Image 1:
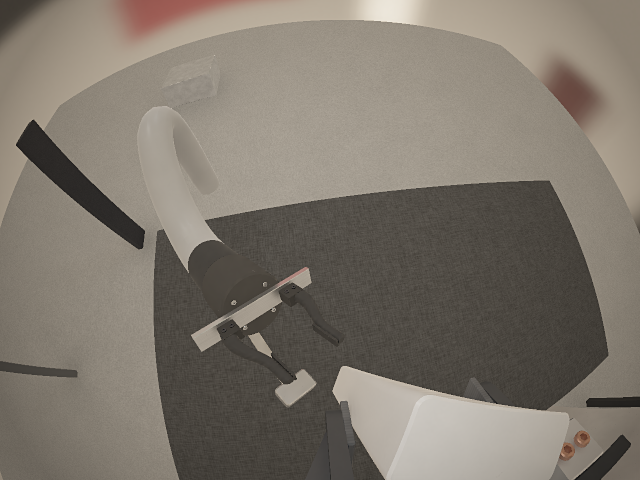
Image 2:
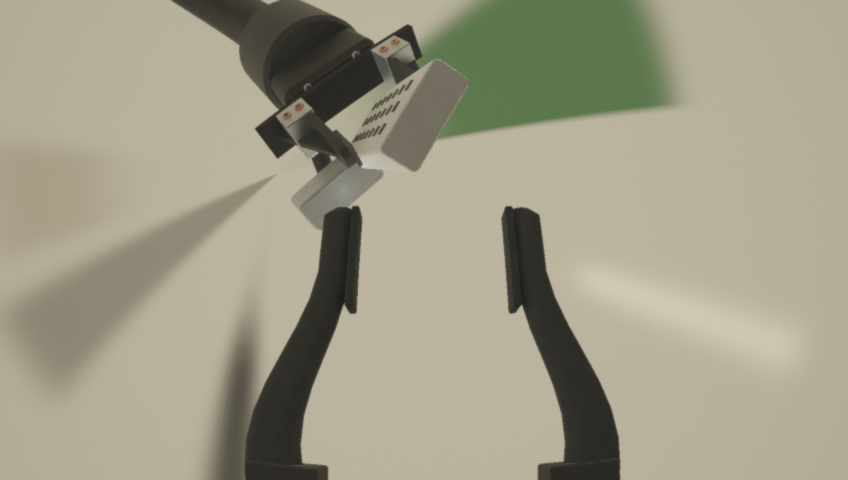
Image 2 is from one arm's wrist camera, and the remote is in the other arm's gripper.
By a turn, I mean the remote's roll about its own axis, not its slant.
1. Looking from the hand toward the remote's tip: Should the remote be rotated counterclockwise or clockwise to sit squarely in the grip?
Counterclockwise

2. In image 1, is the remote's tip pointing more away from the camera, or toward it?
Away

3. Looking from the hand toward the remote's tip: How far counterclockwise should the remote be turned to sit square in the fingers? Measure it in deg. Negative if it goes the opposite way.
23.0

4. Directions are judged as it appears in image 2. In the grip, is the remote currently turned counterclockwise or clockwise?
Counterclockwise

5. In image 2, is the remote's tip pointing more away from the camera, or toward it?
Toward
